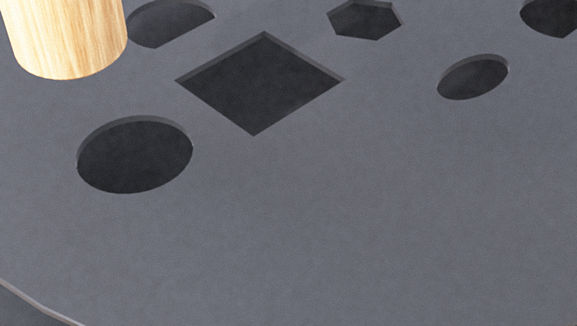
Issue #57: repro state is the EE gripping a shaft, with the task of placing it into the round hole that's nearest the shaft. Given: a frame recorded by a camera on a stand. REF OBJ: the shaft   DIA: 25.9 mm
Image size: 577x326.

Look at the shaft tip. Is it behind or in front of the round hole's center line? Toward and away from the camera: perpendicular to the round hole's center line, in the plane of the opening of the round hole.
behind
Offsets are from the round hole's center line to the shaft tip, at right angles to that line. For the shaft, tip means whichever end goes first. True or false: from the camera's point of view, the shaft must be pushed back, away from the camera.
False
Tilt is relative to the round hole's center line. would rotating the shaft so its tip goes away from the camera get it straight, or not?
no
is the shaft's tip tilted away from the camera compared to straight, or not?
yes
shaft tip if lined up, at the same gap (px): (114, 61)
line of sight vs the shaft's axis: 51°
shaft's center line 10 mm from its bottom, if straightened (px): (63, 12)
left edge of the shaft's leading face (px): (25, 57)
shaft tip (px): (72, 48)
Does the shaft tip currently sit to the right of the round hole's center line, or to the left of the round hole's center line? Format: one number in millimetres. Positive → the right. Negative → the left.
-8.6
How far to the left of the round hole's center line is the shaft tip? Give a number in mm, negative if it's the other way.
+8.6
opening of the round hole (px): (134, 152)
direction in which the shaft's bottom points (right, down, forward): [0.00, 0.67, 0.74]
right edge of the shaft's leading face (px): (119, 39)
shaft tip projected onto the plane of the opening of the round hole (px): (95, 138)
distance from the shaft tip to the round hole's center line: 12.2 mm
